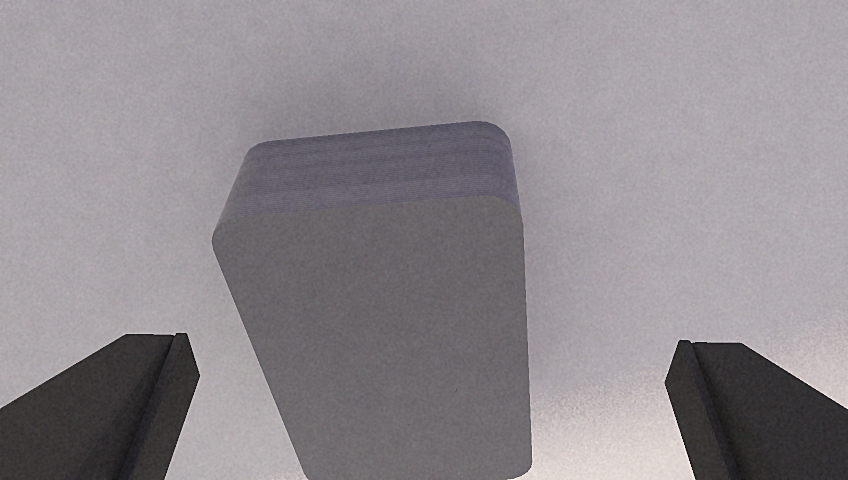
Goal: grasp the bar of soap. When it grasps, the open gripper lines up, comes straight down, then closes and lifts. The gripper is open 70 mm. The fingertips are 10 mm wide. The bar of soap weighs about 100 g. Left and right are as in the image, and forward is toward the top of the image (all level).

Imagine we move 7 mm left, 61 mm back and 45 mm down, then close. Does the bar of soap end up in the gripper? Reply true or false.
true

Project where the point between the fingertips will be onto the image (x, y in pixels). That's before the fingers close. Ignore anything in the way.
[405, 380]

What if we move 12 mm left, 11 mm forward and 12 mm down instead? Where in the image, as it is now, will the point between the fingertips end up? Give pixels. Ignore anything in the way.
[350, 245]

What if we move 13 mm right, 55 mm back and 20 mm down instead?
[492, 456]

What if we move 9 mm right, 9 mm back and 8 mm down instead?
[484, 357]
